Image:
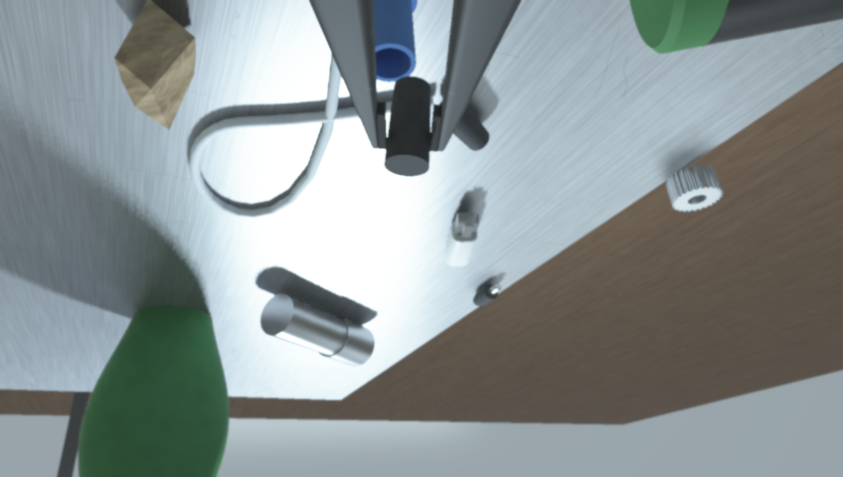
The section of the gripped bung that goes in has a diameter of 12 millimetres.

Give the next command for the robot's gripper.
Swing the gripped bung's tail end 6.8° to the right and 6.3° toward the viewer, pivoting on its tip. Shift the gripped bung 6.2 mm to the left and 0.7 mm toward the viewer. Then slide it straight in.
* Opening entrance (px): (390, 63)
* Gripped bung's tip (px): (412, 87)
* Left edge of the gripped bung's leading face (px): (393, 86)
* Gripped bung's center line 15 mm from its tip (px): (409, 132)
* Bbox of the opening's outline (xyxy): [369, 47, 411, 78]
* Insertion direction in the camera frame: [-0.06, -0.89, 0.46]
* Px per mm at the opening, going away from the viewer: 2.4
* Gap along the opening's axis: 9.1 mm
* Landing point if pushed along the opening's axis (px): (410, 64)
